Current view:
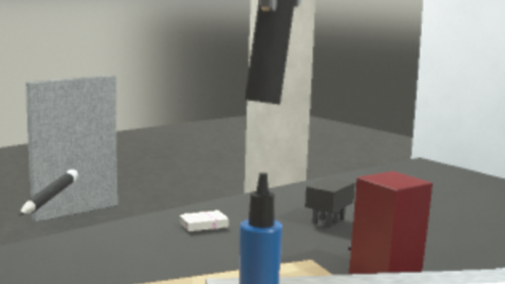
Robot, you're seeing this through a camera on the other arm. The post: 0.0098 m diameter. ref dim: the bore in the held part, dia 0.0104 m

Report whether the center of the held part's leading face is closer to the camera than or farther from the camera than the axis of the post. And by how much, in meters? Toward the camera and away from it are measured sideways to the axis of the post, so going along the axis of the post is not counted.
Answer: Hard to tell from this view: somewhere between 0.0050 m closer and 0.0050 m farther. A closer look or another angle would help.
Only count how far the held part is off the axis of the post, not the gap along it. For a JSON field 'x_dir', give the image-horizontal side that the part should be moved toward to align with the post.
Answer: right
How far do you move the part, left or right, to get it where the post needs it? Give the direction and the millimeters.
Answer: 1.3 mm right
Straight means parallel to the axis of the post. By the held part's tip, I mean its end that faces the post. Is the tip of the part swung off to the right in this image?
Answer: No.
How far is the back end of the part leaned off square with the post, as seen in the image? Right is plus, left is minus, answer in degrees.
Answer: 6°
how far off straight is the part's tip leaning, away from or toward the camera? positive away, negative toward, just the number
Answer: -8°
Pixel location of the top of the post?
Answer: (263, 173)
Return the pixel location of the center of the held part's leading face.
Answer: (262, 102)
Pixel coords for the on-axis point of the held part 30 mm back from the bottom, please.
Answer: (274, 18)
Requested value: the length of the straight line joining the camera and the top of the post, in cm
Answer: 24.1 cm
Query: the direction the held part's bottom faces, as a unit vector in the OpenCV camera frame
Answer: [-0.14, 0.97, 0.17]
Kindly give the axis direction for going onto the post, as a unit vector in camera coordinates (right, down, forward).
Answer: [-0.04, 0.95, 0.31]
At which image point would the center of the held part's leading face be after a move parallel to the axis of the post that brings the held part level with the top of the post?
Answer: (259, 174)
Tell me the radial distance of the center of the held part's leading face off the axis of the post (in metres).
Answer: 0.0031 m
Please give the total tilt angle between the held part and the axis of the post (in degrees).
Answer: 10°
